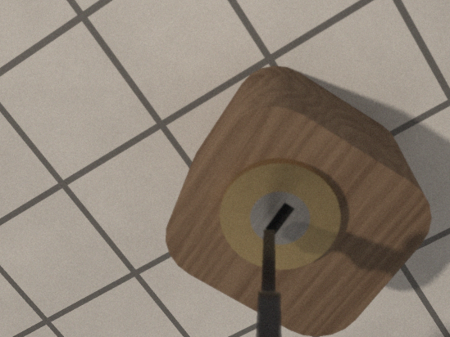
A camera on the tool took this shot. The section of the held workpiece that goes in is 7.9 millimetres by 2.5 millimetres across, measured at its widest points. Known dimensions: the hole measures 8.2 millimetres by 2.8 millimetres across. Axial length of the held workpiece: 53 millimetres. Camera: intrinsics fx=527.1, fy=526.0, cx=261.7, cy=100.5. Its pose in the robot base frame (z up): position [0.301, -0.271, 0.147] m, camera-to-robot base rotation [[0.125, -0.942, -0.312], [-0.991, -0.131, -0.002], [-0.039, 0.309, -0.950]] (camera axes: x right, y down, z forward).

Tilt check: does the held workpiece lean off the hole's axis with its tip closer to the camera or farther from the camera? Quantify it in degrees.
0.5° farther
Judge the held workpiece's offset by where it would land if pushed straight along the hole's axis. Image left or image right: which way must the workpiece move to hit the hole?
Image right
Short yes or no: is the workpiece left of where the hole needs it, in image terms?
Yes
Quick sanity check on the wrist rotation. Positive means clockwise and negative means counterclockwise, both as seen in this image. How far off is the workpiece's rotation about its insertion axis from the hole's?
-30.8°
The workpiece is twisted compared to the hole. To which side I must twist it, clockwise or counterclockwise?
Clockwise
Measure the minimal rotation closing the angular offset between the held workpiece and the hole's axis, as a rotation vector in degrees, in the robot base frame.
[-1, -1, 0]
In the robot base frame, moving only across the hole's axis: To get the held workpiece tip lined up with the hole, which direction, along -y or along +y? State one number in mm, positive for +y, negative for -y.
-2.2
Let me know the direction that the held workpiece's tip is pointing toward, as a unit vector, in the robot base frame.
[-0.01, 0.02, -1.00]
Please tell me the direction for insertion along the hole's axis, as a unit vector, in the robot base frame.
[0.00, 0.00, -1.00]
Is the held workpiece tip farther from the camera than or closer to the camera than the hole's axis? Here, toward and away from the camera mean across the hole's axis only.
farther
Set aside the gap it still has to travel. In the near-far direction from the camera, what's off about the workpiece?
It's too far from the camera.
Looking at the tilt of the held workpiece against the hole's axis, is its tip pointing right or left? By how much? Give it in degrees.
1.0° left
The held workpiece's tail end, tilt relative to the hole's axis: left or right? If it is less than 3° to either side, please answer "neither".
neither
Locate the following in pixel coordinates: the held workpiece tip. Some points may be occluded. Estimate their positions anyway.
(268, 237)
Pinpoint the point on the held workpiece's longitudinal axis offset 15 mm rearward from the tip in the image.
(268, 279)
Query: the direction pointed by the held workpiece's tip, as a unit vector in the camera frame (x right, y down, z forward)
[0.02, -0.30, 0.95]
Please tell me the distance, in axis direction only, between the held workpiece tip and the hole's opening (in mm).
5.1
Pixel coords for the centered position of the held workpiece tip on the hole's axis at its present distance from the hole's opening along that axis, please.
(279, 230)
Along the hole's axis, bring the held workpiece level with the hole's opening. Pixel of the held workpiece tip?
(269, 225)
